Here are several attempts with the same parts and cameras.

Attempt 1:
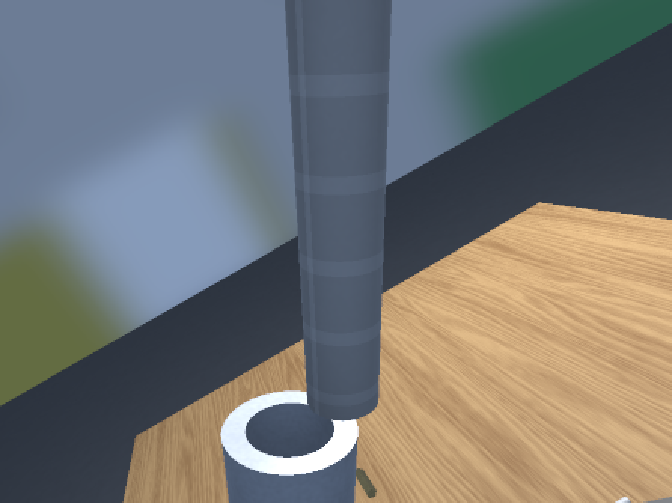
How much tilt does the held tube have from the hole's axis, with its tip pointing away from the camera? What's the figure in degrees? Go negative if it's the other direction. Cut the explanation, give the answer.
2
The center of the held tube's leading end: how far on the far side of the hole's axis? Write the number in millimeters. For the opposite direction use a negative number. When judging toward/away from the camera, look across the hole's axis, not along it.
6.8
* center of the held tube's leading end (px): [342, 398]

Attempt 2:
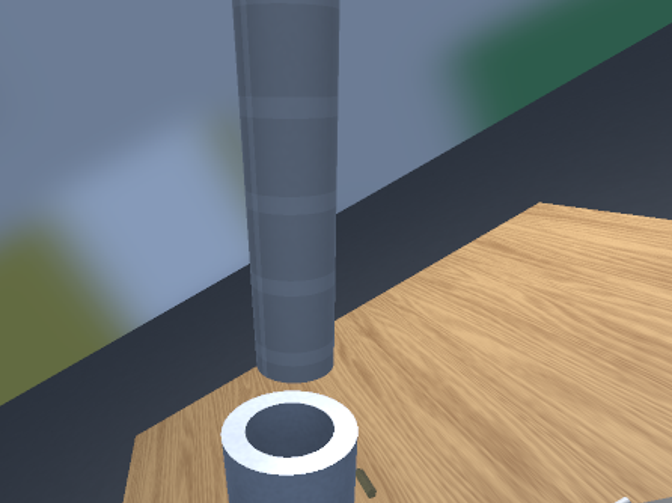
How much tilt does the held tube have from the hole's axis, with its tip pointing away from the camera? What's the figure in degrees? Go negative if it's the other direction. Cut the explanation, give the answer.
0
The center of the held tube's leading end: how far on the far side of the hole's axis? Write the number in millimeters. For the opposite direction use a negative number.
4.6
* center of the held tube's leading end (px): [295, 362]

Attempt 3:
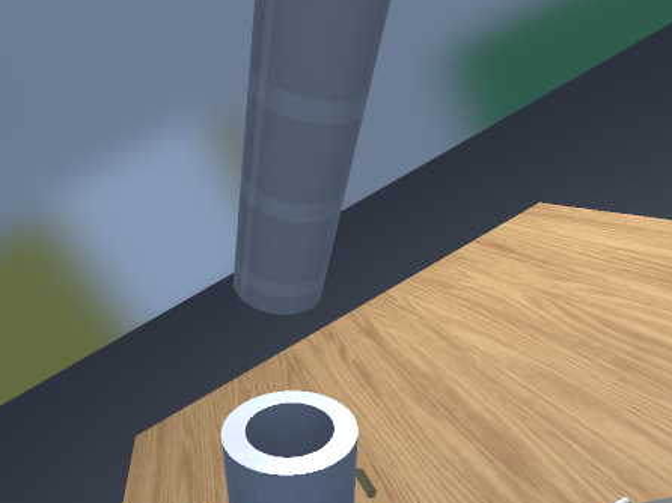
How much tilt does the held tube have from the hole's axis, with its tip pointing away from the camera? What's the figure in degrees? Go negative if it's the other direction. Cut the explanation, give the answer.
17
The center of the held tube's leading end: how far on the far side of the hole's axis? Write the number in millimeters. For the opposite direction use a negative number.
1.3
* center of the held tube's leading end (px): [278, 284]

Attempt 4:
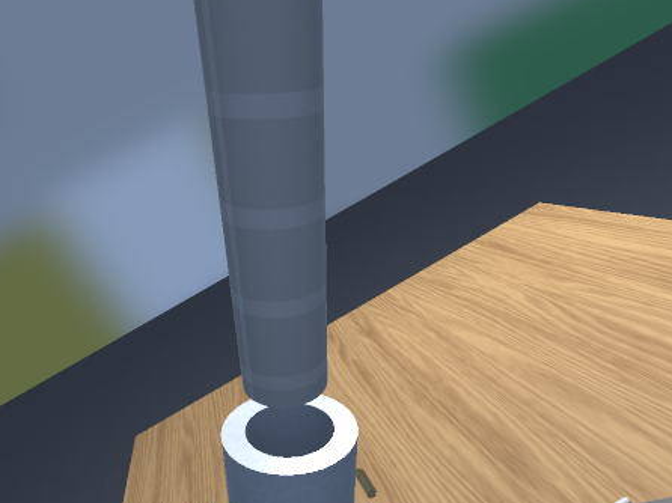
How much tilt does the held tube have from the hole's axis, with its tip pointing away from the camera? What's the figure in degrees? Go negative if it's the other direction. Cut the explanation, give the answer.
4
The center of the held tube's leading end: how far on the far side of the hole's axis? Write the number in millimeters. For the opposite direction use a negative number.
-1.9
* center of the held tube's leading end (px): [285, 381]

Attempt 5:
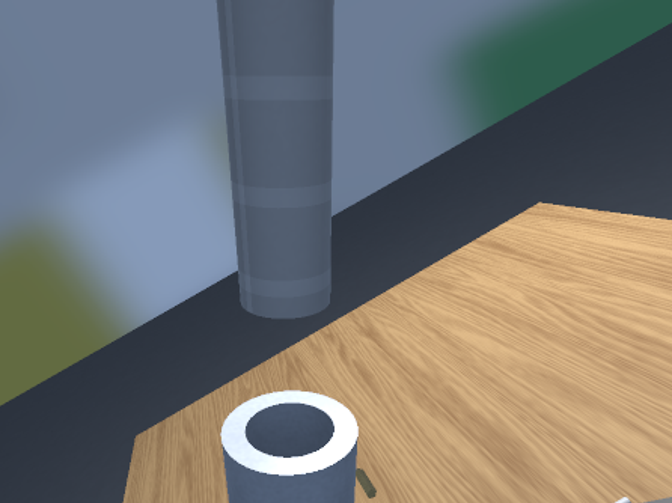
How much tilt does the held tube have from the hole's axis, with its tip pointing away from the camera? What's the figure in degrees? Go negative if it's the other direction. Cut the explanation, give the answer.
0
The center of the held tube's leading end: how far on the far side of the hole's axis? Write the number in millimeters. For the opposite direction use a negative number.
0.0
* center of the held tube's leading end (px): [285, 299]

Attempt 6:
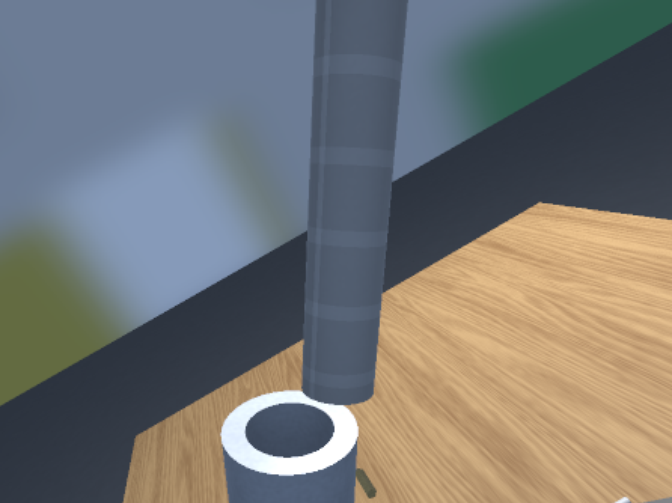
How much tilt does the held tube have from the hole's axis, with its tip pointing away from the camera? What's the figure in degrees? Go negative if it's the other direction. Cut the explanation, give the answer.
-10
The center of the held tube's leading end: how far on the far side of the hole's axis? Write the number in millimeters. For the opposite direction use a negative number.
6.8
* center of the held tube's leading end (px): [337, 389]

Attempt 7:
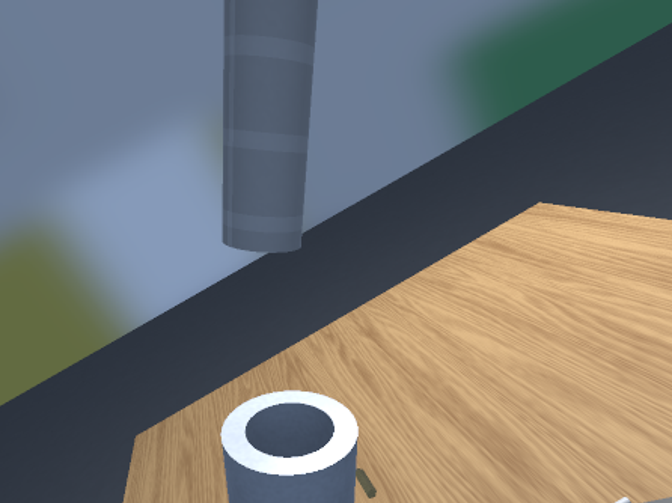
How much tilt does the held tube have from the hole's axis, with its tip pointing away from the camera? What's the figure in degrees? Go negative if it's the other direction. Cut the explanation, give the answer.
-5
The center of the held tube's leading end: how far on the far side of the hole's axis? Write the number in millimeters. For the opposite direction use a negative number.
12.1
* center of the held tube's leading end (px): [262, 243]

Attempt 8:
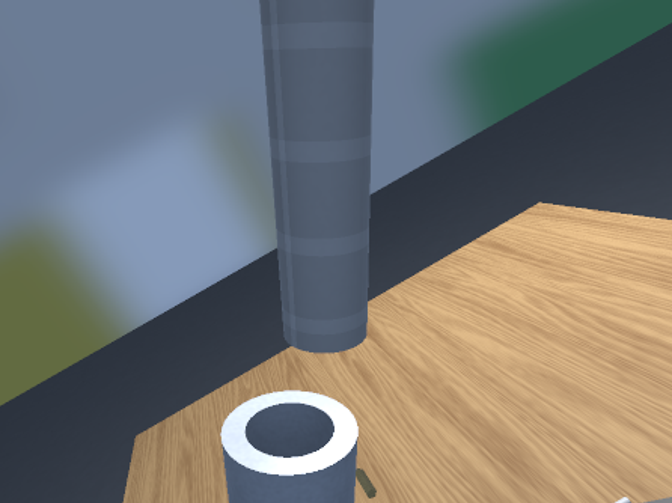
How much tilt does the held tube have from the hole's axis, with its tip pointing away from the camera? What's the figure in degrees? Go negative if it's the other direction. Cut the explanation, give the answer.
1
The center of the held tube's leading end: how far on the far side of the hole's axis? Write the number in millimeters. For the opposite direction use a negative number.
1.8
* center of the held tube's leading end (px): [325, 332]
